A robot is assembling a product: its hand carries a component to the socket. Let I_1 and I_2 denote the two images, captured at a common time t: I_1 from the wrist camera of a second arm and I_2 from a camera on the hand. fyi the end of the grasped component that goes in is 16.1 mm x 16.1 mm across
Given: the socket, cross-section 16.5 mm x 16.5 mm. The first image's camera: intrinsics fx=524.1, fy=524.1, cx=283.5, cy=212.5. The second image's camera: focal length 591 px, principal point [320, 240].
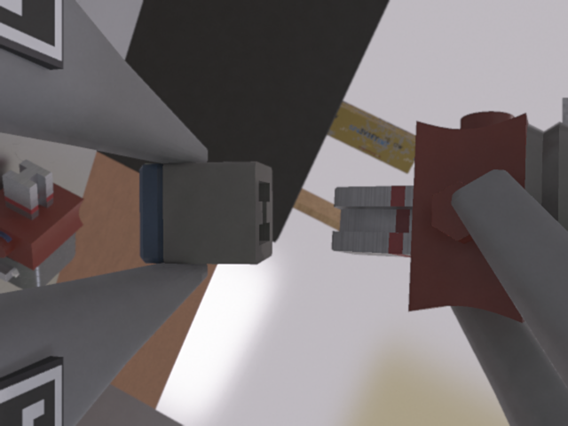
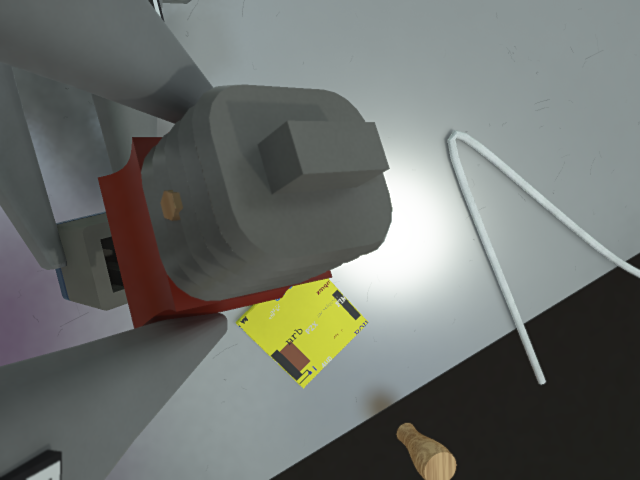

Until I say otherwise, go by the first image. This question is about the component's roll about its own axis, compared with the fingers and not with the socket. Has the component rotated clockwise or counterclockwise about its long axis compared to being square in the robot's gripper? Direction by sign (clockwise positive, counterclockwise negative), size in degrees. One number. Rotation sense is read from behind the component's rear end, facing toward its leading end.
-8

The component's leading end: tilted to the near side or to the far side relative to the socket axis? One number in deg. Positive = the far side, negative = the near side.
+20

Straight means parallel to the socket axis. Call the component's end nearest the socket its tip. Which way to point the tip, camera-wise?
Toward the camera.

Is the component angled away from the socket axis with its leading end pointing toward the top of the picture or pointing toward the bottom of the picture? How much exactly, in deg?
Up, 1°

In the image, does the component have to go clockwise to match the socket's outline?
No.

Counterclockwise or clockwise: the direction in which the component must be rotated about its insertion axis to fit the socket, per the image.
counterclockwise

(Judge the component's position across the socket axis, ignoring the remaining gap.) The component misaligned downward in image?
Yes

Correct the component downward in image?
No
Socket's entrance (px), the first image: [264, 212]
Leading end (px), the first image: [344, 222]
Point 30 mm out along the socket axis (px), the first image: [377, 212]
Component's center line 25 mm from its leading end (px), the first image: [441, 224]
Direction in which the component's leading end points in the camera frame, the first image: [-0.88, -0.01, 0.47]
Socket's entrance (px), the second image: [132, 258]
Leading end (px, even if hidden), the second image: [160, 266]
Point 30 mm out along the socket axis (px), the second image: [185, 265]
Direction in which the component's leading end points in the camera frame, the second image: [-0.60, 0.30, 0.74]
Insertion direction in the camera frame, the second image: [-0.70, -0.04, 0.71]
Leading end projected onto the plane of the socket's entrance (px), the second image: [124, 261]
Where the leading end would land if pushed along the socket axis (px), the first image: [264, 222]
